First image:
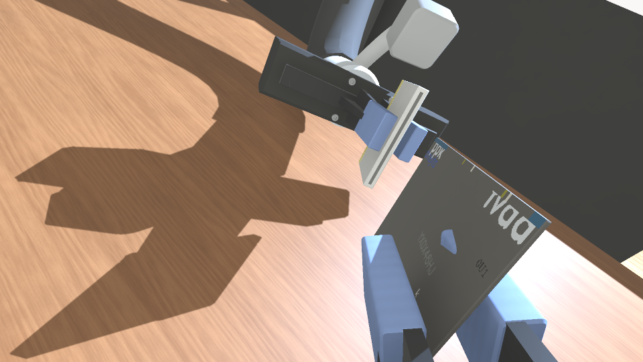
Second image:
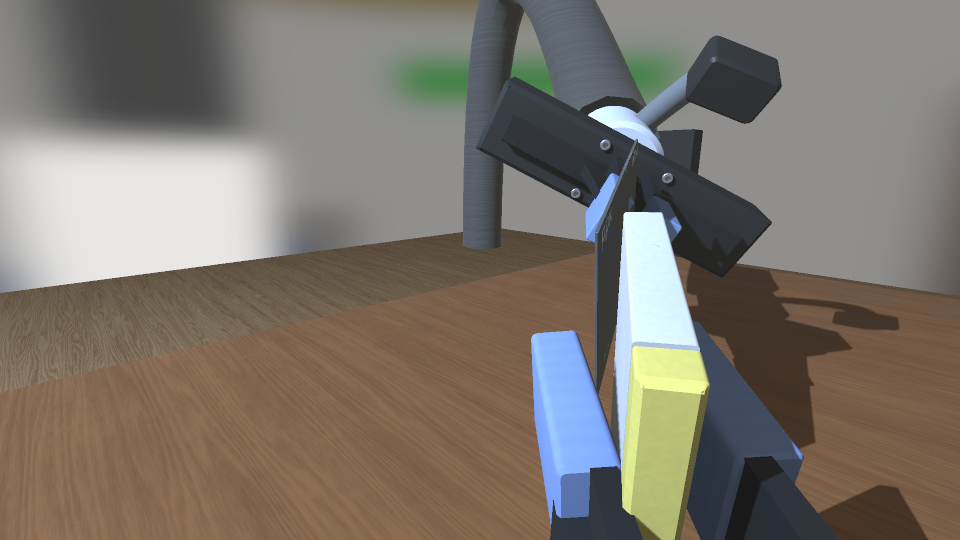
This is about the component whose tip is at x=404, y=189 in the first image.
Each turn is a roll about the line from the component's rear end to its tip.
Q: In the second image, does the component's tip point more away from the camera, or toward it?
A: toward
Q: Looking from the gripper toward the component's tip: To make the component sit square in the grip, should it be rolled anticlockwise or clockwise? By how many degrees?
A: anticlockwise, 32°
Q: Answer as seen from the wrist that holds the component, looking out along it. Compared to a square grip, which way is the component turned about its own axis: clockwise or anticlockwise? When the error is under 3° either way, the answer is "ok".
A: clockwise
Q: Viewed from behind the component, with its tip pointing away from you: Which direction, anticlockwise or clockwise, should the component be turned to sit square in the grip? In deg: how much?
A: anticlockwise, 32°
